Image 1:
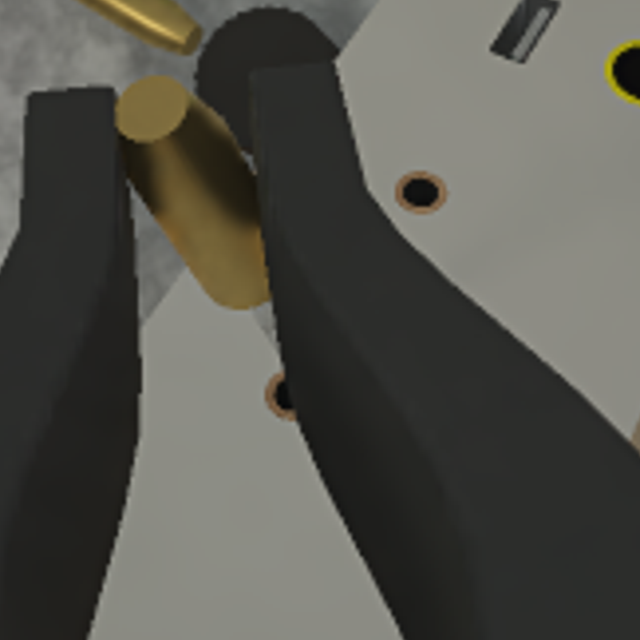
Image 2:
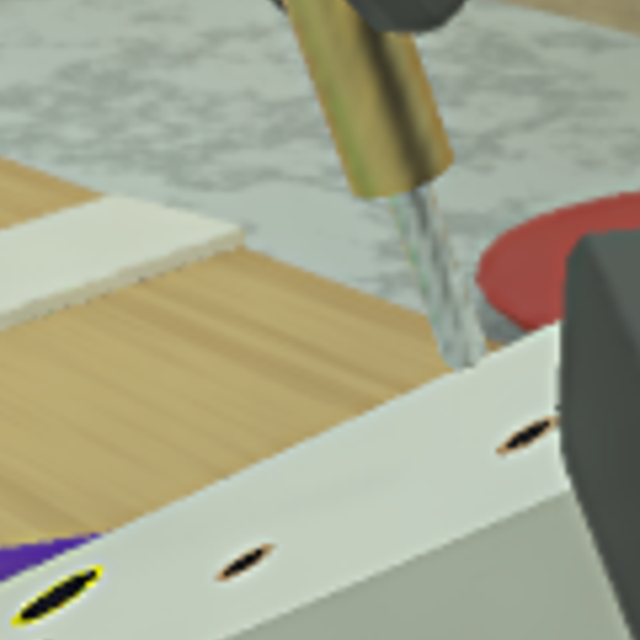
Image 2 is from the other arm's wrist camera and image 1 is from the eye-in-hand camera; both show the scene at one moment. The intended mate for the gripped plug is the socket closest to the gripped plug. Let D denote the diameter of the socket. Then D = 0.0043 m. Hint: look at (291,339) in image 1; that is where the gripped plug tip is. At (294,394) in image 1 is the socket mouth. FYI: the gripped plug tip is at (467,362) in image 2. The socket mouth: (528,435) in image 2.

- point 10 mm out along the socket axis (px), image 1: (291,343)
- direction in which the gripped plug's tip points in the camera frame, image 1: [0.23, 0.51, 0.83]
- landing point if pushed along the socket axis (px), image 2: (514,444)
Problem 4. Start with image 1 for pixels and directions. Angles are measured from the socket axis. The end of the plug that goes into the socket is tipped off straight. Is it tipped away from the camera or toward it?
away
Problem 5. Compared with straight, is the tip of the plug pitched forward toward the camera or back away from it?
The tip is pitched back away from the camera.
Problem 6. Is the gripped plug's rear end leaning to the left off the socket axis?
yes
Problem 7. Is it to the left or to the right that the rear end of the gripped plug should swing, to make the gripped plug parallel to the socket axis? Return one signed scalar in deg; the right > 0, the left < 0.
13
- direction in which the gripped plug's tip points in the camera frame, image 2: [0.34, 0.87, 0.35]
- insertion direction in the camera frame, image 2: [0.51, 0.85, 0.16]
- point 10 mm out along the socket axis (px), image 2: (472,338)
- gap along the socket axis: 8.5 mm
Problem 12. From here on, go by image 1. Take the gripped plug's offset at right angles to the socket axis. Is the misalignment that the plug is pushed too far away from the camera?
Yes
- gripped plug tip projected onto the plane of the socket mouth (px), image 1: (293,382)
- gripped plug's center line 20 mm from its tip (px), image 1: (239,254)
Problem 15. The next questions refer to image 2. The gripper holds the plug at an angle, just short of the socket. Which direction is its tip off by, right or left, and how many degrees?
Left, 10 degrees
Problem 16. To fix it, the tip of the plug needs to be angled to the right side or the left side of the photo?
It needs to be angled to the right side.
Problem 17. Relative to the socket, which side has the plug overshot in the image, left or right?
Left
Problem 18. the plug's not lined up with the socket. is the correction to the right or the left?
to the right
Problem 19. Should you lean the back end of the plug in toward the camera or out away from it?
away
